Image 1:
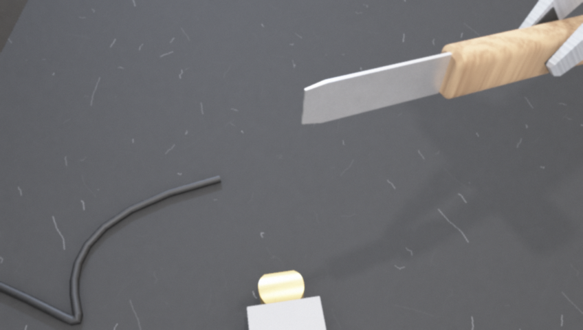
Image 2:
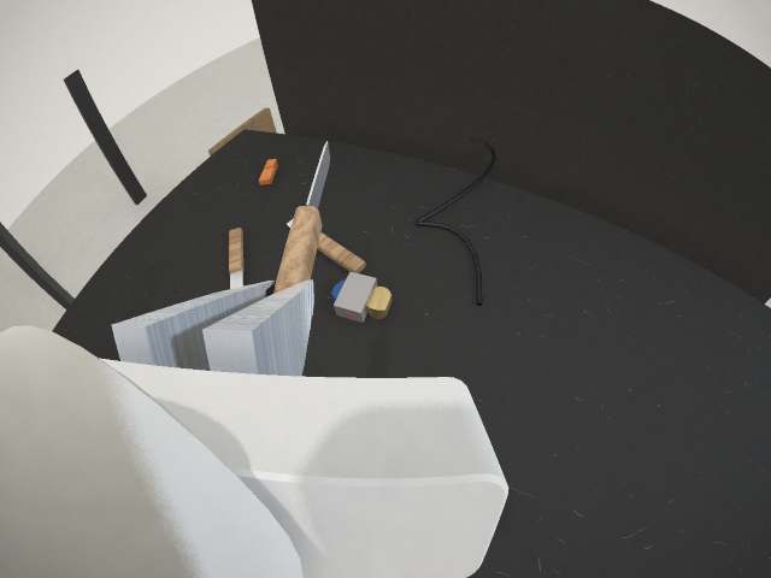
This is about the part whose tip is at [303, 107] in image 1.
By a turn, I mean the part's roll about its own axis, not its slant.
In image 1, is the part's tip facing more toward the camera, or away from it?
Toward

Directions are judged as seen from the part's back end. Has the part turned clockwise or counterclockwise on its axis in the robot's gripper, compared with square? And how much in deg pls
0.0°
